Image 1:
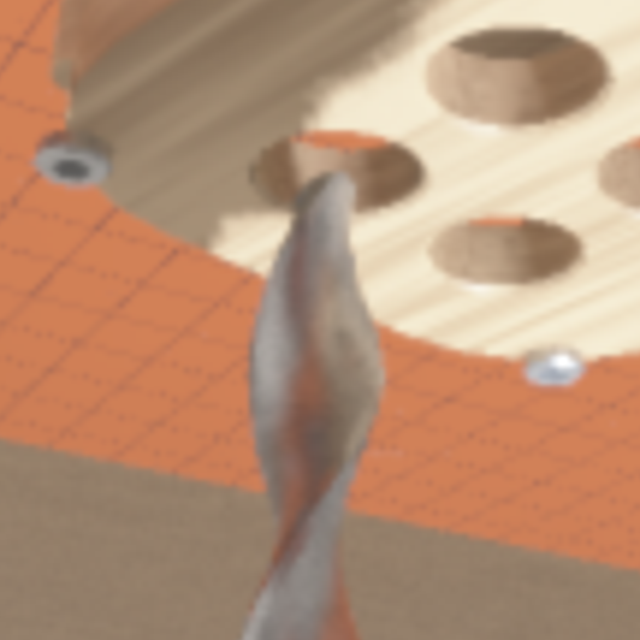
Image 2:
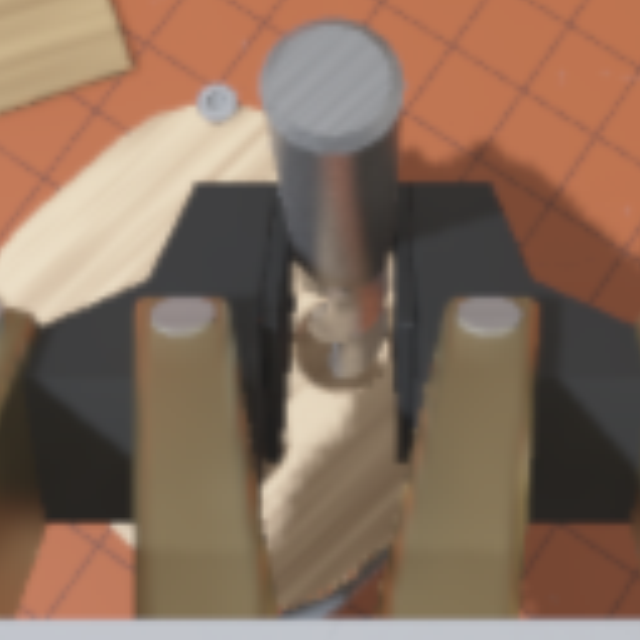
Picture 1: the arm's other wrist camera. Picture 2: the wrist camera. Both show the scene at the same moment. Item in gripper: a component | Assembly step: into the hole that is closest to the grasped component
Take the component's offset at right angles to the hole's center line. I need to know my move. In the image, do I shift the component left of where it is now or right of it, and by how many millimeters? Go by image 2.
Left of it, 1 mm

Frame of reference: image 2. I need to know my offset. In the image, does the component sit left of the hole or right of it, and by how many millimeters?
Right of it, 1 mm

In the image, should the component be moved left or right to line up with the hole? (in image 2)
Left
